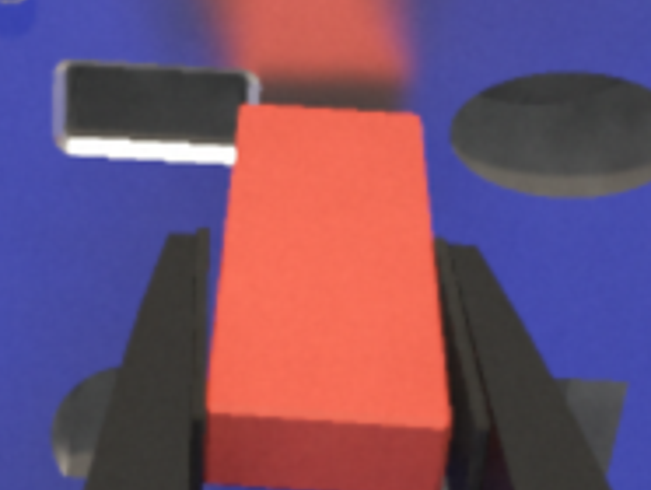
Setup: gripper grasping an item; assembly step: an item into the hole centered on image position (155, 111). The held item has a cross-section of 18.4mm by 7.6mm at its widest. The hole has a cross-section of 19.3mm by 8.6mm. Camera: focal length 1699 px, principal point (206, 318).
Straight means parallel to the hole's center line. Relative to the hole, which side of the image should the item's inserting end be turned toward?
Left
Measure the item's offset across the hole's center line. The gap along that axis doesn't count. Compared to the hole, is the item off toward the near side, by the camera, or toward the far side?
Toward the far side, 1.5 mm.
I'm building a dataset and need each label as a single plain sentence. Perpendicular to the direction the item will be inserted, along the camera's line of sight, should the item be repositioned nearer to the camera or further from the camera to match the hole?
It should be repositioned nearer to the camera.
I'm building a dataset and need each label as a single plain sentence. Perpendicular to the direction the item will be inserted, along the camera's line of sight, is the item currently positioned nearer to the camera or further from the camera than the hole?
It is positioned further from the camera.
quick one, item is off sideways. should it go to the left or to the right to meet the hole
to the left
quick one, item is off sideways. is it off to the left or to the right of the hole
to the right
